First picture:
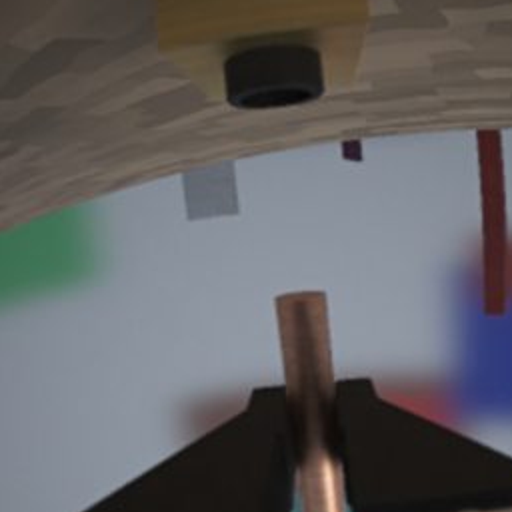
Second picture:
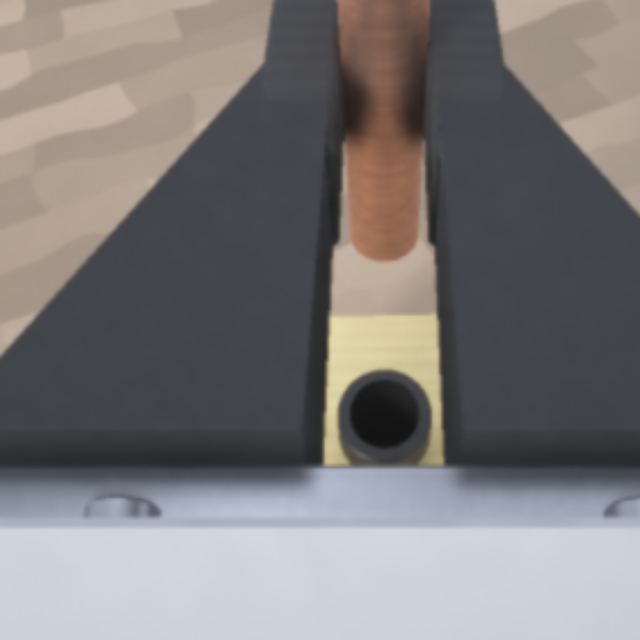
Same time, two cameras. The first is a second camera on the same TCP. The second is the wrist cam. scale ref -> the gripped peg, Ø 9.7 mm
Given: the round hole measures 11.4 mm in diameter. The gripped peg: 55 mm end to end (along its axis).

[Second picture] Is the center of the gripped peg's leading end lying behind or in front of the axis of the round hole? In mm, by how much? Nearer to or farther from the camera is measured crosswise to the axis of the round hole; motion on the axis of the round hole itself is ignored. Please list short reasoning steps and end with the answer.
The second picture: tip at (384, 232), round hole at (384, 413)
The first picture: tip at (300, 295), round hole at (275, 98)
Let g be the gap along the axis, d the offset away from the second picture's camera, and s the offset to the right in the second picture
s ≈ 0.0 mm
In the second picture it looks 23.6 mm out along the axis: 0.4 g + 0.92 d = 23.6
In the first picture it looks 36.2 mm out along the axis: 0.97 g + 0.25 d + 0.01 s = 36.2
Solving: g = 34.6 mm, d = 10.6 mm
Answer: Behind, 10.6 mm
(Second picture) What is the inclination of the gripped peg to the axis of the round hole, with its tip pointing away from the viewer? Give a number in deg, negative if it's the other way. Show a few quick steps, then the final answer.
If it were straight, the gripped peg would be seen about 35° from end-on
It's seen about 35° from end-on
Its back end leans 35 - 35 = 0°
Answer: 0
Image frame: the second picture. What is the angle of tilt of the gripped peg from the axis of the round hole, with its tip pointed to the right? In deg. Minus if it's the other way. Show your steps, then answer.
Tip at (384, 232)
30 mm back along its center line: (384, 80)
If it were straight, that would be at (384, 80)
The difference has a component of 0.0 px to the left
At about 8.71 px/mm, that's 0.0 / 8.71 = 0.0 mm
Its back end leans asin(0.0 / 30) = 0° that way
Answer: 0
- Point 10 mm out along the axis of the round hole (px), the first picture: (282, 156)
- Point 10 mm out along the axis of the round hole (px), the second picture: (384, 385)
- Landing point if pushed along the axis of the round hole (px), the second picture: (384, 351)
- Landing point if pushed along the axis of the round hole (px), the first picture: (280, 112)
